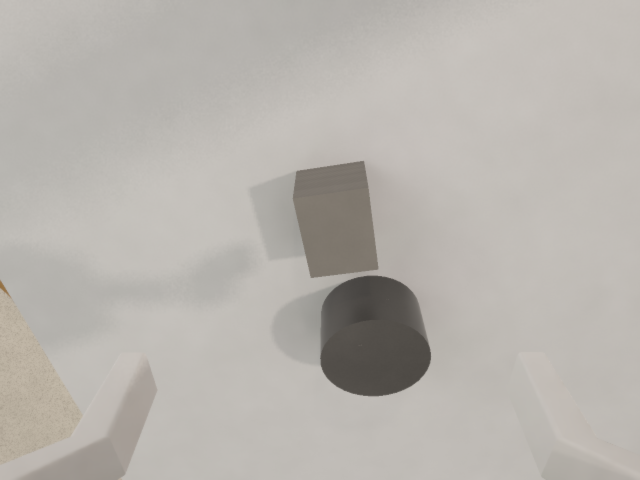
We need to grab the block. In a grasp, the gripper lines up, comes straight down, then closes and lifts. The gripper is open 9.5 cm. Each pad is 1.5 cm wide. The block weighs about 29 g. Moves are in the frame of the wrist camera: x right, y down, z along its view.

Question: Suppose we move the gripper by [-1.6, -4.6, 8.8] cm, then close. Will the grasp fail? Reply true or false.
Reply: false
